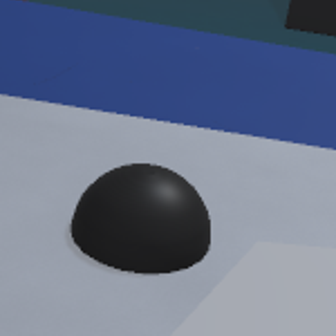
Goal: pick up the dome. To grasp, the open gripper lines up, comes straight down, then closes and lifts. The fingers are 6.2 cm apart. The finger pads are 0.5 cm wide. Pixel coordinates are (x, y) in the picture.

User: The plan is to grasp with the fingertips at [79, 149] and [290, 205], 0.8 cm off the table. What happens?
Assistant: The fingers miss it, and close on air.
